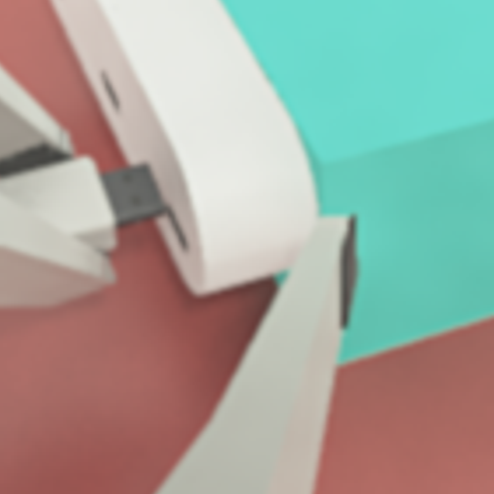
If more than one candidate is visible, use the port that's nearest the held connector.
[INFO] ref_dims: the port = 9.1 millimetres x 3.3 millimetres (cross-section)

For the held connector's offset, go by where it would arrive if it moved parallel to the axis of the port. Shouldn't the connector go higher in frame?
No

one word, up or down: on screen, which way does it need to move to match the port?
down
